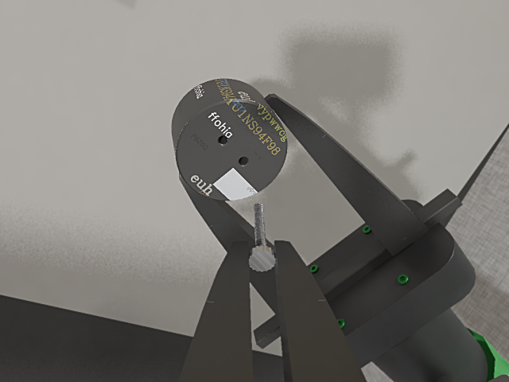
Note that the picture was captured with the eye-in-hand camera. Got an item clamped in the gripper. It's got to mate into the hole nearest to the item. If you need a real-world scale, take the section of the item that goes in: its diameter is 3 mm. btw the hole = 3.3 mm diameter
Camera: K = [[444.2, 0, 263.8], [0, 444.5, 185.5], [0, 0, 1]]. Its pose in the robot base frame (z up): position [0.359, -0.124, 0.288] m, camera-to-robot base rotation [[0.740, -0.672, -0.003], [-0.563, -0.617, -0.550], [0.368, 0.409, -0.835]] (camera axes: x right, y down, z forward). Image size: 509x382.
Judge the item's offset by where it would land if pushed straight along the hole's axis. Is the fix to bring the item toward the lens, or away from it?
Toward the lens, 1 mm.

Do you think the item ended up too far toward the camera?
No

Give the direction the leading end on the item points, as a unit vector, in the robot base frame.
[0.32, -0.11, -0.94]

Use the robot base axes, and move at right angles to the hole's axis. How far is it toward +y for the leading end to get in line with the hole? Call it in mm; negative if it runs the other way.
0

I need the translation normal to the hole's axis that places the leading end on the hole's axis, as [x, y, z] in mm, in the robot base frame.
[1.4, 0.5, 0.2]

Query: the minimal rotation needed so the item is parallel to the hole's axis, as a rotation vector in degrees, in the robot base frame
[6, 9, 1]

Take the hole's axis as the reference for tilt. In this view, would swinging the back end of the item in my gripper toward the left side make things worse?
Yes

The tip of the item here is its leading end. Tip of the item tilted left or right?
Right

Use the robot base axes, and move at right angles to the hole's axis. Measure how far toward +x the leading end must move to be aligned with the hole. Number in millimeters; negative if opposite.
1

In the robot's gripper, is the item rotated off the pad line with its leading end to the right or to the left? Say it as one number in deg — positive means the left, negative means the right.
0.0
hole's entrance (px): [243, 161]
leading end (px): [258, 206]
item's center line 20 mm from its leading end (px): [261, 249]
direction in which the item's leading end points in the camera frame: [-0.05, -0.53, 0.84]
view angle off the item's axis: 34.9 degrees
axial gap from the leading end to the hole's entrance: 26 mm
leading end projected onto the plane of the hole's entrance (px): [241, 165]
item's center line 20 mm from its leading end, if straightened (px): [275, 247]
